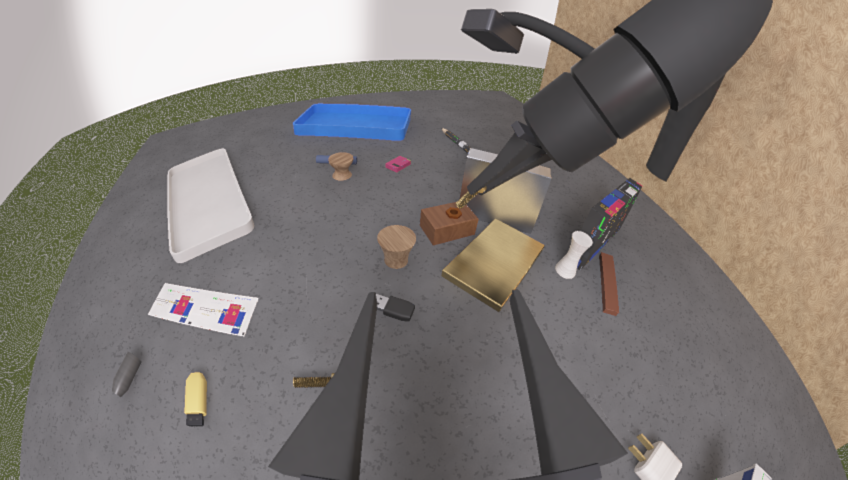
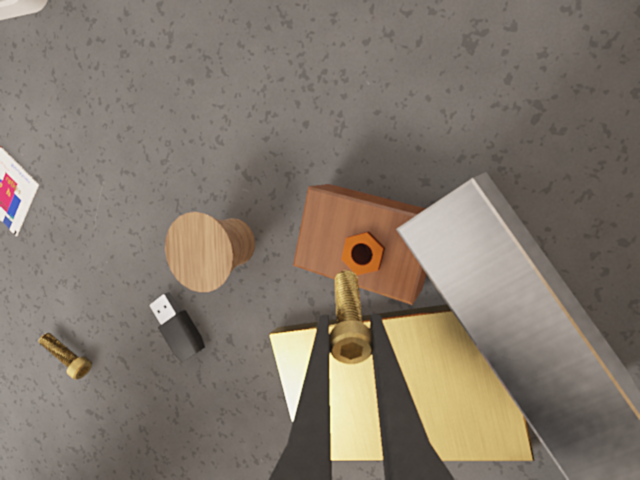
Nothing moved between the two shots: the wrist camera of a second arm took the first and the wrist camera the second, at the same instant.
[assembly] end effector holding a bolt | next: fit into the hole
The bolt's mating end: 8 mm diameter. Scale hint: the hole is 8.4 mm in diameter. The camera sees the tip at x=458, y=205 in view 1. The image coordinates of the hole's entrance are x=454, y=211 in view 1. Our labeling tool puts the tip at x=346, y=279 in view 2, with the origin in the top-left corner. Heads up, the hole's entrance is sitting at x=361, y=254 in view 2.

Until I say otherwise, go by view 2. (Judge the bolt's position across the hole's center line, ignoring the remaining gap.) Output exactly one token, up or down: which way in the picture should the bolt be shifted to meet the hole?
up
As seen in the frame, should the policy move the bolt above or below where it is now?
Above
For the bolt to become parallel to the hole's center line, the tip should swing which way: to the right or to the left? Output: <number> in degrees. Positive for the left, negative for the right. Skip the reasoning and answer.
-20
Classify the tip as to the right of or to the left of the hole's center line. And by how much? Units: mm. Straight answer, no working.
Left, 2 mm
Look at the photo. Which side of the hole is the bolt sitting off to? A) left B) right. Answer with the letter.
A
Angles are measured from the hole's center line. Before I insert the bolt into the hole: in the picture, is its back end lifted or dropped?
Dropped
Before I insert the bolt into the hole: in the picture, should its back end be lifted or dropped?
Lifted
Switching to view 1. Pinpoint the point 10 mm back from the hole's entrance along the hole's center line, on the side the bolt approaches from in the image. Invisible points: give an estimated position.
x=455, y=203
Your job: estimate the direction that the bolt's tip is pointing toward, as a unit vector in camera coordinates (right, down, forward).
[-0.57, 0.53, 0.63]
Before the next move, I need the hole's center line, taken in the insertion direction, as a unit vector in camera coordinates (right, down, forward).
[-0.08, 0.73, 0.68]
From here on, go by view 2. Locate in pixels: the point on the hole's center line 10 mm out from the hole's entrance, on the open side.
x=353, y=259
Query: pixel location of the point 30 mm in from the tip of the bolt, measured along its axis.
x=350, y=341
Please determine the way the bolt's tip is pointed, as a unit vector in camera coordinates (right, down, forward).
[0.00, -0.53, 0.85]
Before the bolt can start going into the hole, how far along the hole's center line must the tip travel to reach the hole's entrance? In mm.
13 mm
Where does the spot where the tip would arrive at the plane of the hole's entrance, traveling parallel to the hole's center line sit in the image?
x=357, y=270
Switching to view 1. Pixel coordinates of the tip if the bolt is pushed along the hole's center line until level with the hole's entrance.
x=457, y=215
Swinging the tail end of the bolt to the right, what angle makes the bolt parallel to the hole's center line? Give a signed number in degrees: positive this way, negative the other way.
-31
